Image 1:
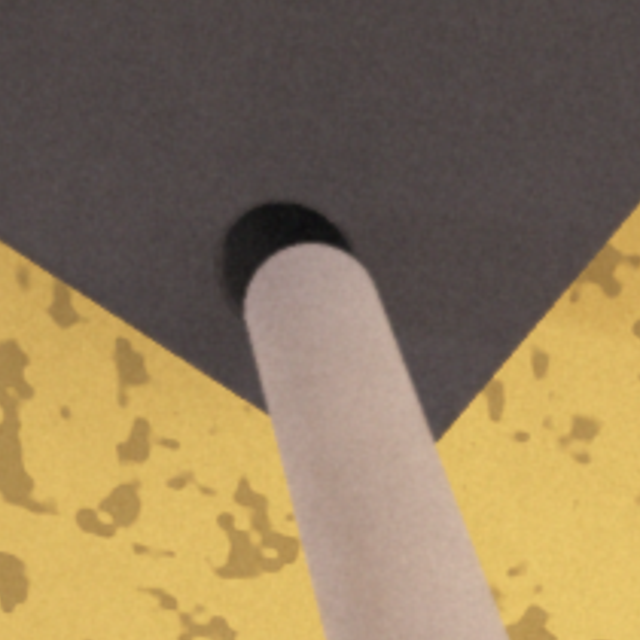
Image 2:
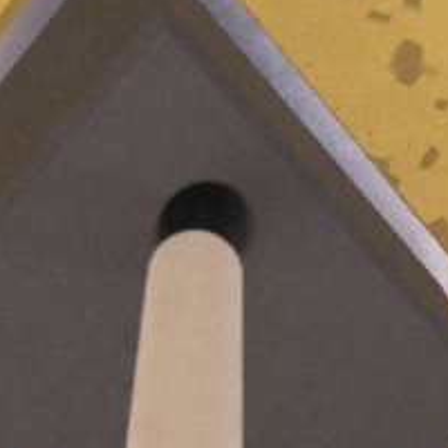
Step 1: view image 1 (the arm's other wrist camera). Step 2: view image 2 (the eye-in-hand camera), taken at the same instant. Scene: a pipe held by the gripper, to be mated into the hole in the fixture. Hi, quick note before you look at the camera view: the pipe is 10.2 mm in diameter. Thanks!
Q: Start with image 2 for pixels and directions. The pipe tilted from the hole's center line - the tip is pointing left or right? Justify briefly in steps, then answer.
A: Tip at (194, 277)
30 mm back along its center line: (185, 434)
If it were straight, that would be at (240, 430)
The difference has a component of 53.1 px left
At about 11.16 px/mm, that's 53.1 / 11.16 = 4.8 mm
Its back end leans asin(4.8 / 30) = 9° that way, so its tip points right
So: right
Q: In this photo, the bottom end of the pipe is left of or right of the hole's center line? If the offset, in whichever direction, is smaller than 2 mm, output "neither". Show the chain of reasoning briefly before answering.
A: Tip at (194, 277), hole at (204, 232)
Gap along the axis ≈ 8.8 mm
Pushed straight in, it lands at (184, 242)
Its miss has a component of 22.4 px left
Scale that way ≈ 8.9 px/mm
Offset = 22.4 / 8.9 = 2.5 mm
So: left
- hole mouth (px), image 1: (288, 272)
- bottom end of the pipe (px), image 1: (312, 311)
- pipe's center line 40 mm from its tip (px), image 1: (409, 620)
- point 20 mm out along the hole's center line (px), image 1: (280, 404)
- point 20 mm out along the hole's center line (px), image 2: (232, 317)
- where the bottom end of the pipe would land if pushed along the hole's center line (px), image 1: (314, 257)
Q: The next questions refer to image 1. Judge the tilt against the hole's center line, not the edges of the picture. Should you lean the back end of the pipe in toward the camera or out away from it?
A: away
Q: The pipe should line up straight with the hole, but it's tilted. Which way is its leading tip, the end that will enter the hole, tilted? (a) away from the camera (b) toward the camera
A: a
